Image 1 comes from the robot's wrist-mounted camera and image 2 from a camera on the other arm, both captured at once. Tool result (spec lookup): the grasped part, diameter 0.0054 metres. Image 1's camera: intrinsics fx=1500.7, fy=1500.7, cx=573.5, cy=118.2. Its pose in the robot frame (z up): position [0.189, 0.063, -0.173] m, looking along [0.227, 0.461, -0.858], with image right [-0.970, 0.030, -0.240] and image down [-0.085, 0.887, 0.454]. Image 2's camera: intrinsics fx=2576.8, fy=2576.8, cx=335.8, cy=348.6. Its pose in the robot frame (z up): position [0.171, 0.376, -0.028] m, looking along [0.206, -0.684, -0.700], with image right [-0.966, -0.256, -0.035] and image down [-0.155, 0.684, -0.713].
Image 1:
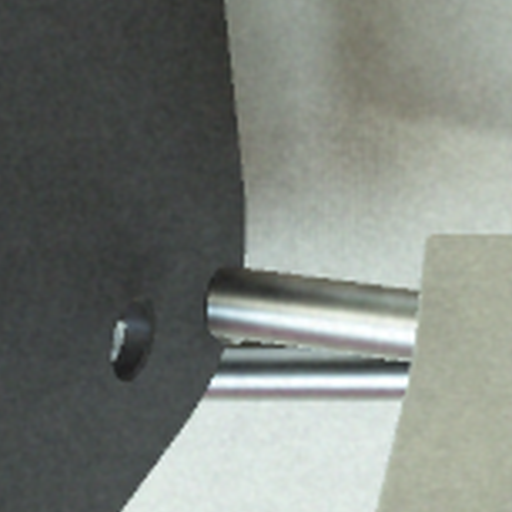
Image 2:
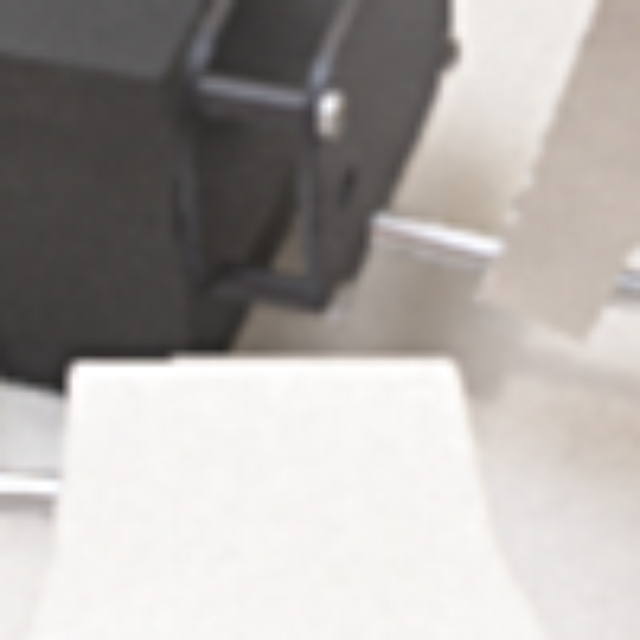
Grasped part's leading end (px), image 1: [216, 299]
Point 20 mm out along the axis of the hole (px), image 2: [493, 213]
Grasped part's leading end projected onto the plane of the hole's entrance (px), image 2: [349, 223]

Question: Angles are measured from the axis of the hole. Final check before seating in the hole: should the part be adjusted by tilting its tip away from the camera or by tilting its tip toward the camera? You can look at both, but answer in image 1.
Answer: It should be adjusted by tilting its tip 3° away from the camera.

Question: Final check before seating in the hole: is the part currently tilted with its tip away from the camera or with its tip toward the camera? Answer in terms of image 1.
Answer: It is tilted with its tip 3° toward the camera.
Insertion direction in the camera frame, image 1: [-0.97, -0.12, 0.21]
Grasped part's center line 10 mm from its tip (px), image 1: [342, 316]
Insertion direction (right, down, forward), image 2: [-0.95, -0.19, 0.24]
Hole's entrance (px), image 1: [134, 339]
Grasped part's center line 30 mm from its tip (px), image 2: [590, 280]
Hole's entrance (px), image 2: [347, 187]

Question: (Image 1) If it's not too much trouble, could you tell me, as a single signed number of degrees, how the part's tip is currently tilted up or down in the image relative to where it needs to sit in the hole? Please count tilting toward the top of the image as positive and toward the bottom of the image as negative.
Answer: -2°

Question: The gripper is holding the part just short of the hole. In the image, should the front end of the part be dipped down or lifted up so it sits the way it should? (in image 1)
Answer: up

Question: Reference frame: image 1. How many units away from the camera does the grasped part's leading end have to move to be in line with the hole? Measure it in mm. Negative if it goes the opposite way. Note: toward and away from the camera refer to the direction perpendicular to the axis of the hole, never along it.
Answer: -5
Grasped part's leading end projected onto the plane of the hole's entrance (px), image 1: [174, 293]
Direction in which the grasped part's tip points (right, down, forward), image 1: [-0.98, -0.11, 0.14]
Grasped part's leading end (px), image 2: [373, 227]

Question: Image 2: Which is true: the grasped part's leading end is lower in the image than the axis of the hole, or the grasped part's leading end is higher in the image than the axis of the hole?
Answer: Lower

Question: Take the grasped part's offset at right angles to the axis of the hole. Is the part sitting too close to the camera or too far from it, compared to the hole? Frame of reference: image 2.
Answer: Too far

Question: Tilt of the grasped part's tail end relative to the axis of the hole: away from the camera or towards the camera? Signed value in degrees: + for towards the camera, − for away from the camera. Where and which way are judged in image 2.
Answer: -2

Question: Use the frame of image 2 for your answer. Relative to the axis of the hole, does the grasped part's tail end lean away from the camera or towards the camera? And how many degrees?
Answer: Away, 2 degrees
